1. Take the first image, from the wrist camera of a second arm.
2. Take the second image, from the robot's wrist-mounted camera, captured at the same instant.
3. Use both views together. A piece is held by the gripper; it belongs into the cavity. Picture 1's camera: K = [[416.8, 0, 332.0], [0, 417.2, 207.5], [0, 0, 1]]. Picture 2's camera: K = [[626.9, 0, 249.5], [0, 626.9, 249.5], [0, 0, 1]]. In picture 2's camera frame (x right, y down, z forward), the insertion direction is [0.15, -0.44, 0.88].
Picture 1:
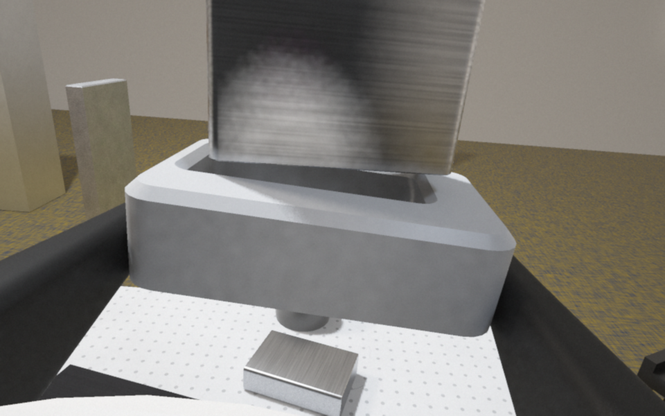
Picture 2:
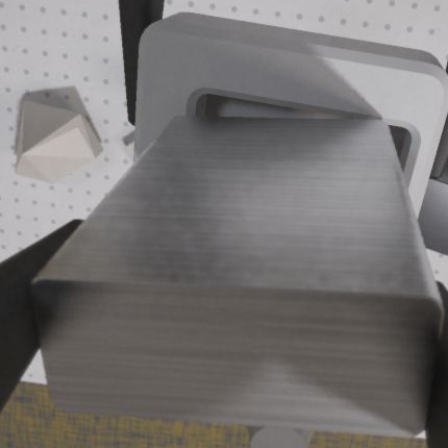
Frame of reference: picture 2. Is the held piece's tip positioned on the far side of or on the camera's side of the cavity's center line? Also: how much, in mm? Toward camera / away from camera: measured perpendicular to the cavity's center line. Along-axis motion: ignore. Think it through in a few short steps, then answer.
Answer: Picture 2: leading end at [277, 162], cavity at [295, 158]
Picture 1: leading end at [330, 155], cavity at [310, 168]
Let g be the gap along the axis, d the offset away from picture 2's camera, and s the offset to the right in picture 2
s ≈ -4.2 mm
In picture 2 it looks 2.3 mm out along the axis: 0.32 g + 0.95 d + 0.04 s = 2.3
In picture 1 it looks 3.8 mm out along the axis: 0.96 g + 0.27 d + 0.06 s = 3.8
Solving: g = 3.9 mm, d = 1.3 mm
Final answer: 1.3 mm to the far side

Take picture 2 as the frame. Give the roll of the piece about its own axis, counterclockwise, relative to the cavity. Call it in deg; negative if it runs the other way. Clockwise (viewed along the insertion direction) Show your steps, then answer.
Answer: Across its leading end, its midline runs from [172, 159] to [386, 165]
Matched to the cavity, that would run from [172, 145] to [383, 180]
So it's rolled about 8° counterclockwise
Final answer: 8

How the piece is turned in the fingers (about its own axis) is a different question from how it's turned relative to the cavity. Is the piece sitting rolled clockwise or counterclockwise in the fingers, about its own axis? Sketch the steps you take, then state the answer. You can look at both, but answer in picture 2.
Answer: Across its leading end, its midline runs from [172, 159] to [386, 165]
Square in the fingers, that would run from [172, 145] to [383, 180]
So it's rolled about 8° counterclockwise
Final answer: counterclockwise

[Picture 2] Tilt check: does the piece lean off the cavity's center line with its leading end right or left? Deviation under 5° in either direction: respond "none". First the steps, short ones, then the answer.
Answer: Leading end at [277, 162]
50 mm back along its center line: [256, 251]
If it were straight, that would be at [245, 249]
The difference has a component of 10.7 px right
At about 5.49 px/mm, that's 10.7 / 5.49 = 1.9 mm
Its rear end leans asin(1.9 / 50) = 2° that way, so its leading end points left
Final answer: none

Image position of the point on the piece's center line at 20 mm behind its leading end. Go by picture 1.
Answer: [338, 69]

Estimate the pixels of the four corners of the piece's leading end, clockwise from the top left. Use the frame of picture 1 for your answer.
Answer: [224, 137], [425, 151], [454, 176], [206, 160]

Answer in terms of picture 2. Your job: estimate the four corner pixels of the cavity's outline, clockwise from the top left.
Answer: [195, 93], [415, 131], [392, 220], [187, 183]

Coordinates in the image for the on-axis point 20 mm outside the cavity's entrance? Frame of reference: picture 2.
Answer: [288, 185]

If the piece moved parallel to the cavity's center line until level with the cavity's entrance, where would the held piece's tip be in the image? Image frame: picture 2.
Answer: [278, 157]

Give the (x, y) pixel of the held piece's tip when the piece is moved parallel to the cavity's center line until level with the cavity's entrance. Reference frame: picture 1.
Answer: [328, 170]

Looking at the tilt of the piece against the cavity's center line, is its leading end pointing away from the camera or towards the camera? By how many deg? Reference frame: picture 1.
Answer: 0°
